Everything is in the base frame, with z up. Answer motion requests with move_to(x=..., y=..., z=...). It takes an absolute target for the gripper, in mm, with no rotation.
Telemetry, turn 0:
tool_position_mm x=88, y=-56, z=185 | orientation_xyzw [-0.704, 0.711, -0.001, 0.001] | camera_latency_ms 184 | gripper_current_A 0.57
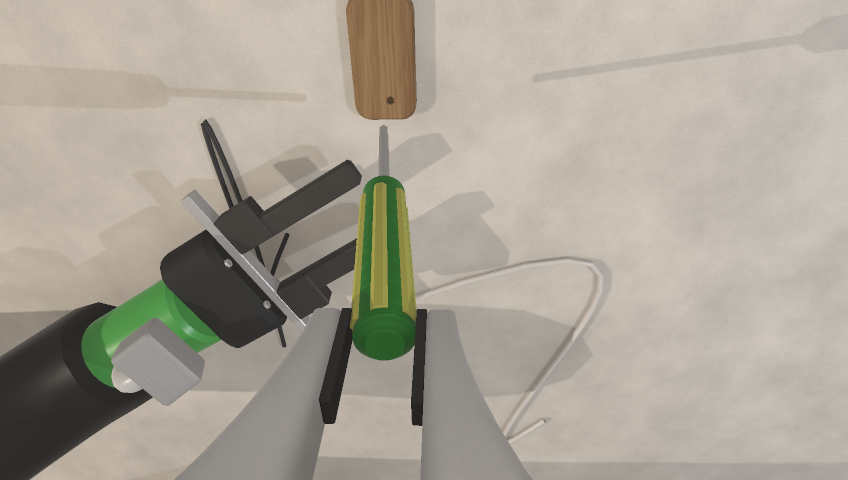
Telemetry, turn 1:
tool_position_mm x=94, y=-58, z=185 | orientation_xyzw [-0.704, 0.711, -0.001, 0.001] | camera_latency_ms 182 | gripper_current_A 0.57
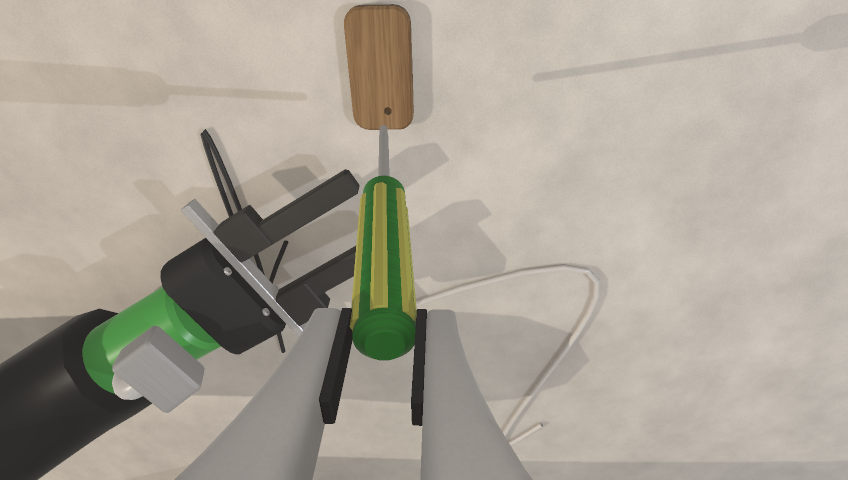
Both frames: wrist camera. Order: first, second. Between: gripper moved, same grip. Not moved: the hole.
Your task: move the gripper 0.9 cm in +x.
move_to(x=103, y=-58, z=185)

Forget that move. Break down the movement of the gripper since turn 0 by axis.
x=6, y=-2, z=0
